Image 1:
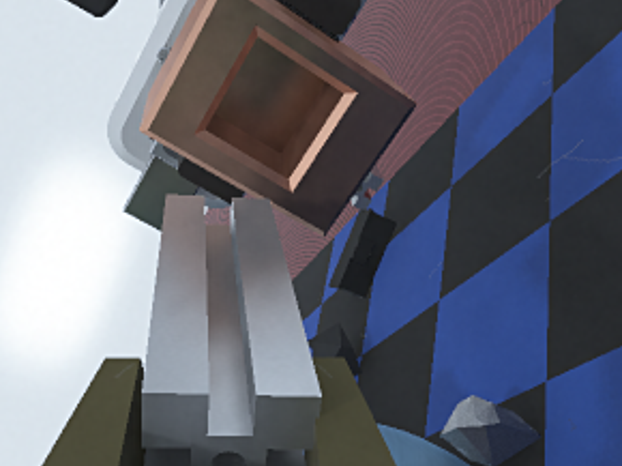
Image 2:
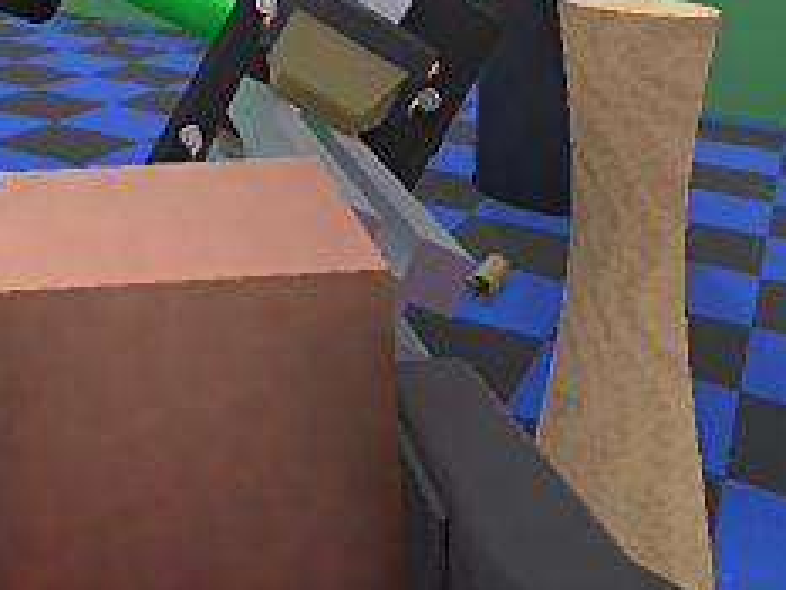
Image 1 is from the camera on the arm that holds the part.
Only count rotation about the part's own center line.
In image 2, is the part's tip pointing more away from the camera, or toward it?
toward
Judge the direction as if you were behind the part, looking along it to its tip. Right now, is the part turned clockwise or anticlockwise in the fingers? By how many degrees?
4 deg clockwise
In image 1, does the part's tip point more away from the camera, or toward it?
away
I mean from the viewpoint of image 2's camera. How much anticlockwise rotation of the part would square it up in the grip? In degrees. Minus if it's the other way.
-4
